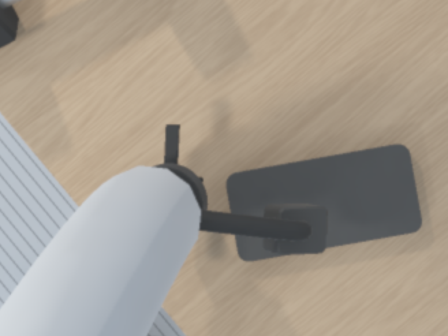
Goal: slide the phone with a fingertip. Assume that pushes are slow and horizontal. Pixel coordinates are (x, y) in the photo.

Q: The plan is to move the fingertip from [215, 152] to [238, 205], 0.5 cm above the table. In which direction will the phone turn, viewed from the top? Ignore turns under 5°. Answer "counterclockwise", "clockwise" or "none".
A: counterclockwise

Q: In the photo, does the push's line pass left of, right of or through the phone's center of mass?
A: Left of it

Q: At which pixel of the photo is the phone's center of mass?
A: [323, 202]

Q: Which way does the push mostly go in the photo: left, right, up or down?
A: down
